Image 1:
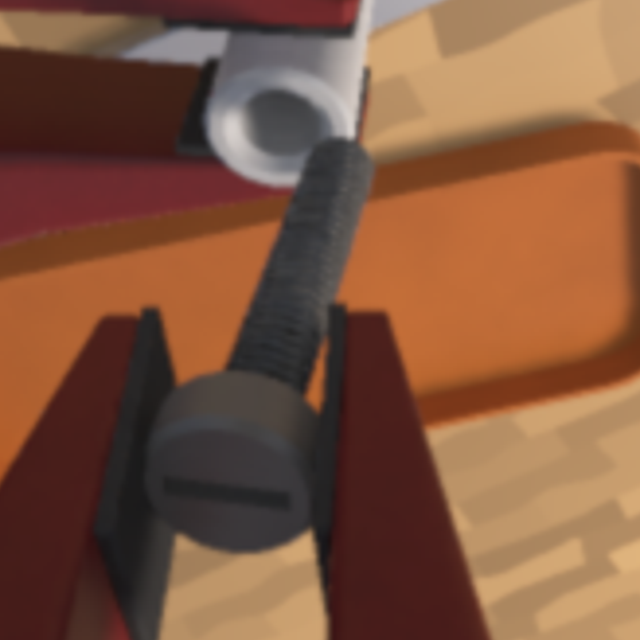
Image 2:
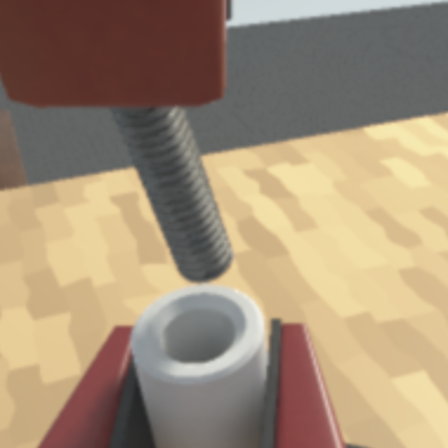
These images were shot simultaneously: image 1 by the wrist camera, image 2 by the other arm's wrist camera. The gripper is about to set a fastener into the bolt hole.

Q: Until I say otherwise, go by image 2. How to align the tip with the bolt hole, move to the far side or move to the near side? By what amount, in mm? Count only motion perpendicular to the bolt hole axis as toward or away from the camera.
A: 4.5 mm to the near side
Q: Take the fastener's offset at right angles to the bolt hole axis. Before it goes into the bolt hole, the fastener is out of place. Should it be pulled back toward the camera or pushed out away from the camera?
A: Pulled back
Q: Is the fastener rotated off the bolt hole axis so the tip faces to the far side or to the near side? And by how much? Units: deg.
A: 3° to the far side
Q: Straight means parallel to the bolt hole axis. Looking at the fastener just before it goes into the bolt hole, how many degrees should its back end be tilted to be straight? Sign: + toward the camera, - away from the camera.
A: -3°
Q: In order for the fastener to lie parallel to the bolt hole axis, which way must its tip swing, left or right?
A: Left
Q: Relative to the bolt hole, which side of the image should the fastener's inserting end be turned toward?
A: Left
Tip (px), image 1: (341, 164)
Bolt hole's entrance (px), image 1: (279, 131)
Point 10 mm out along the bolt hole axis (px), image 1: (259, 223)
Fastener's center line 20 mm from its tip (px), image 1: (278, 343)
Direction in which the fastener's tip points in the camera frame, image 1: [0.14, -0.47, 0.87]
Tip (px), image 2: (206, 262)
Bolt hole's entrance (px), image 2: (197, 327)
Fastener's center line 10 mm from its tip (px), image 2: (173, 175)
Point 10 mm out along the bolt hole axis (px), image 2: (180, 235)
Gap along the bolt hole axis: 2.8 mm
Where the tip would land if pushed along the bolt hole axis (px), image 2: (210, 286)
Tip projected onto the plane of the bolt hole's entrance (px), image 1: (344, 140)
